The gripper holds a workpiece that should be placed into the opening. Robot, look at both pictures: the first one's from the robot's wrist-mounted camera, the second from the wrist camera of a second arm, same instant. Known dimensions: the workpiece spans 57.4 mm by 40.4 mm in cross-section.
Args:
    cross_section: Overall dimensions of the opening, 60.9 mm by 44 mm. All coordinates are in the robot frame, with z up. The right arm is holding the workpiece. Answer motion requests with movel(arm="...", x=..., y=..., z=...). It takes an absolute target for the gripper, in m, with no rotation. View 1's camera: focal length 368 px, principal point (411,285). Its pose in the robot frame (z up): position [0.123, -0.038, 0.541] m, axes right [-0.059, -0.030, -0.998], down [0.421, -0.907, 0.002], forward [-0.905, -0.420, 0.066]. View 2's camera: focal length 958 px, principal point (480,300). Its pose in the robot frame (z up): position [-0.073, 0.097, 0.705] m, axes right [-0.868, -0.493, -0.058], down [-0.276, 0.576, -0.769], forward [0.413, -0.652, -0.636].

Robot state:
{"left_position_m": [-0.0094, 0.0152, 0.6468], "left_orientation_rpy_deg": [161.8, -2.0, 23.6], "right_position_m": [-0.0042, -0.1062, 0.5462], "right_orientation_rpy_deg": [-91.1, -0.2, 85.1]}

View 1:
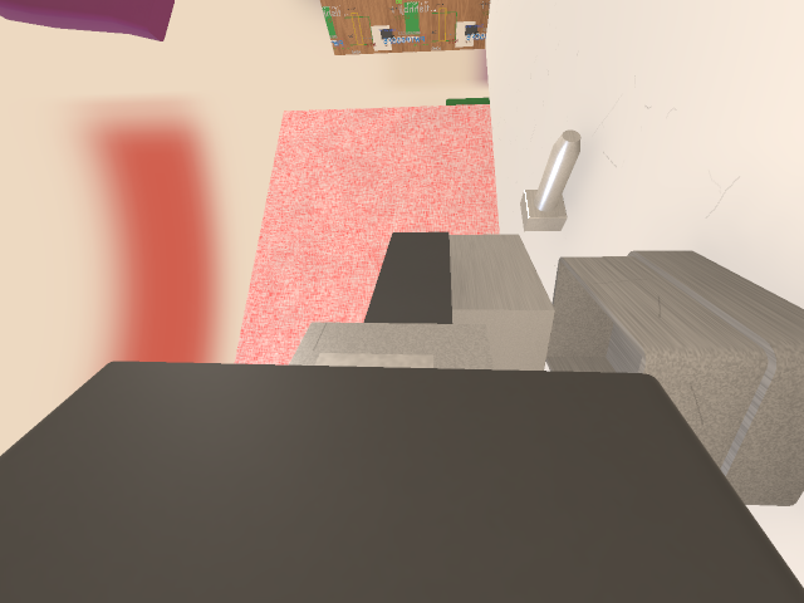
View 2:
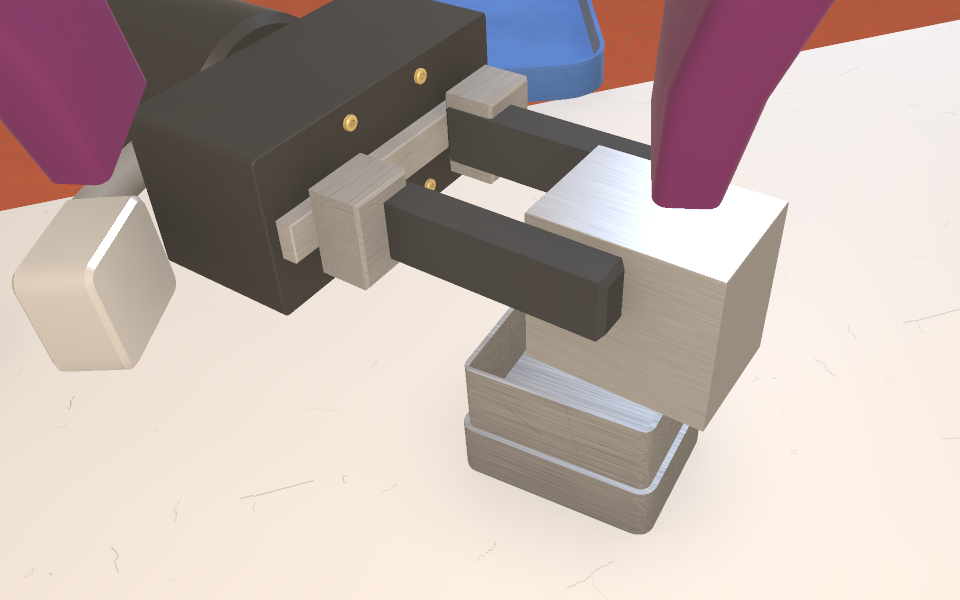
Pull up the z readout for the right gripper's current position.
0.5462
